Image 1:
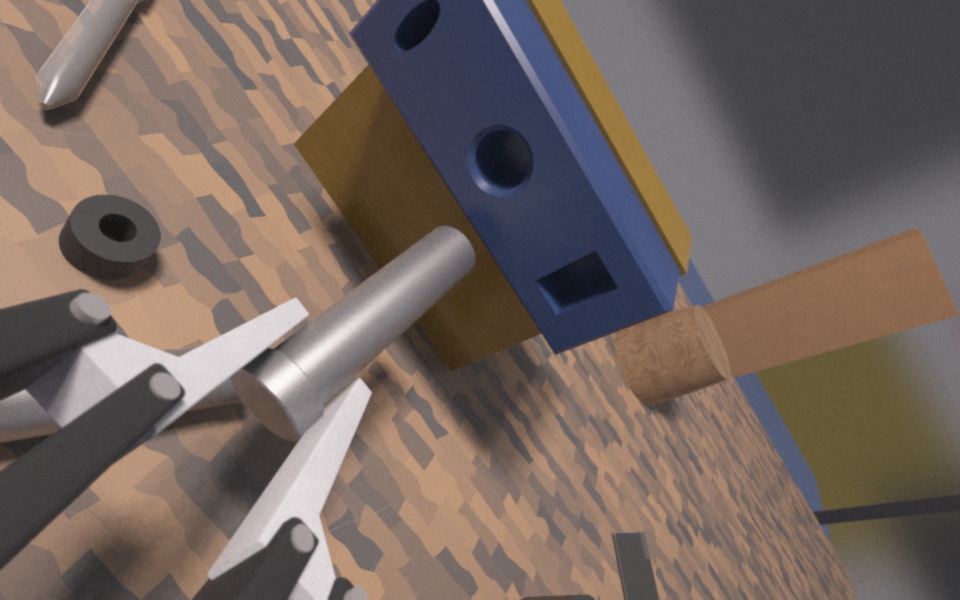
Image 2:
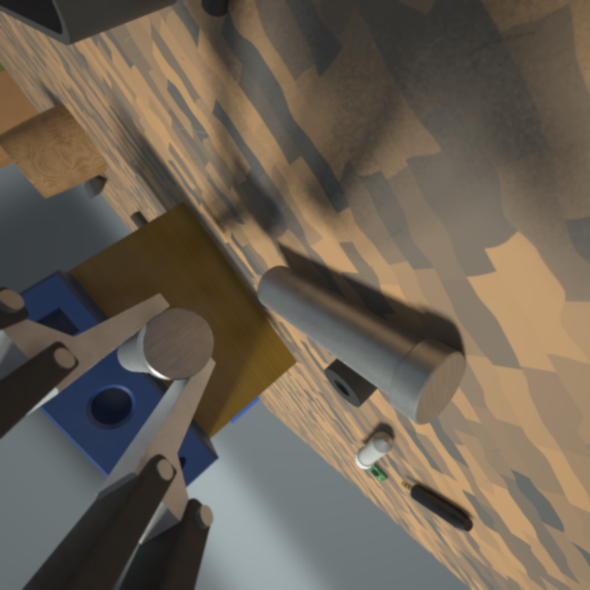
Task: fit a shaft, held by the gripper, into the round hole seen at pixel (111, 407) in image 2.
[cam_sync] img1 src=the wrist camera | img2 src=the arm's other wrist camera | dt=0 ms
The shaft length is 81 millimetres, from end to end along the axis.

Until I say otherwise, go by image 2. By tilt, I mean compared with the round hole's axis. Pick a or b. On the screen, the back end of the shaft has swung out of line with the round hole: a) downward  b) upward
b

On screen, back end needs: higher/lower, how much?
Lower, 10°

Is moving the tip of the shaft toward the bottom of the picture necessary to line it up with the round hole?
yes

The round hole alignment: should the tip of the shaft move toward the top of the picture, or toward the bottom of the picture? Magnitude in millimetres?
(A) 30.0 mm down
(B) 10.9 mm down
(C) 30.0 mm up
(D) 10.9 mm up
A

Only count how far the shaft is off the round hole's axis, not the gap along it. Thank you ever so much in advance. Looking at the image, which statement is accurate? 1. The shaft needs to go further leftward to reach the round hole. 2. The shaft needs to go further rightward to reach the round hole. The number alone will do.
1

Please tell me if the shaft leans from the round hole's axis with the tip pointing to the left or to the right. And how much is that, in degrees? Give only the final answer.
left, 9°

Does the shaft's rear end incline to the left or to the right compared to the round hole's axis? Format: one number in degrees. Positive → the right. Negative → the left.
9
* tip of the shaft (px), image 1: (452, 250)
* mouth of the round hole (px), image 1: (499, 161)
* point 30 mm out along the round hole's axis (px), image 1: (461, 181)
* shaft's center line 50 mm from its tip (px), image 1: (353, 332)
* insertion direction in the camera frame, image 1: [0.40, -0.42, 0.81]
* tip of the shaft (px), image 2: (138, 352)
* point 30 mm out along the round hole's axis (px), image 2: (106, 426)
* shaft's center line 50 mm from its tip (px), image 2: (159, 348)
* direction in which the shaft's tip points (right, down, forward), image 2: [-0.53, 0.17, 0.83]
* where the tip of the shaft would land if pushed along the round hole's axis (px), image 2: (138, 349)
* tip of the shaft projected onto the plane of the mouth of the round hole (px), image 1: (465, 240)

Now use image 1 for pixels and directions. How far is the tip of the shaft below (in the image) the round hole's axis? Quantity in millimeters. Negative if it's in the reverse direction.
30.0

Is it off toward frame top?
No
